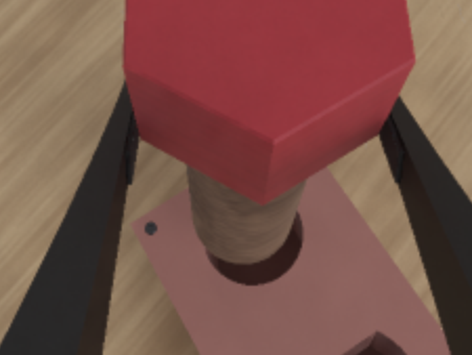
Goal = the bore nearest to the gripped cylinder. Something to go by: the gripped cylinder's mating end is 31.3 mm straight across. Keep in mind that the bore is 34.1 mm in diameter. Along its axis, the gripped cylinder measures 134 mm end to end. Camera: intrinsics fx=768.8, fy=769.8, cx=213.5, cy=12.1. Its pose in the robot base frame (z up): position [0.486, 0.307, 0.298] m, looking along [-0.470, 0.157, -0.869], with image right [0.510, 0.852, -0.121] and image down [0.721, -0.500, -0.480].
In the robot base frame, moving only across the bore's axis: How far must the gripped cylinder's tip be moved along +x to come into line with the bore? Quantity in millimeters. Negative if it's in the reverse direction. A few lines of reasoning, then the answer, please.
Move right ≈ 1.3 mm, along [0.51, 0.86, 0.00]
Move toward the bottom of the picture ≈ 0.8 mm, along [0.86, -0.51, 0.00]
x: 1.3 × 0.51 + 0.8 × 0.86 = 1.4 mm
Answer: 1.4

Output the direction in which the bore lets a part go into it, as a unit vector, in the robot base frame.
[0.00, 0.00, -1.00]

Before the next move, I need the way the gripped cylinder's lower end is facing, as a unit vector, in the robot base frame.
[-0.06, -0.10, -0.99]

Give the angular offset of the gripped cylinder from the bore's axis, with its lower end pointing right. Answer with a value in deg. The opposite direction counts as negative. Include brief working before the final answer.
Lower end at [242, 212]
50 mm back along its center line: [247, 160]
If it were straight, that would be at [224, 161]
The difference has a component of 22.9 px right
At about 3.93 px/mm, that's 22.9 / 3.93 = 5.8 mm
Its top leans asin(5.8 / 50) = 7° that way, so its lower end points left
Answer: -7
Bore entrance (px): [252, 232]
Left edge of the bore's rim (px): [202, 233]
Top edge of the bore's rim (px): [251, 182]
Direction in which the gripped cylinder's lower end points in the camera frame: [0.00, 0.49, 0.87]

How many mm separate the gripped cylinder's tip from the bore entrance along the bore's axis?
Can't tell exactly when looking along the axis: roughly 5 to 33 mm. A look from the side would settle it.
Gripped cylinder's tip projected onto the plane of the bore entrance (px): [248, 230]
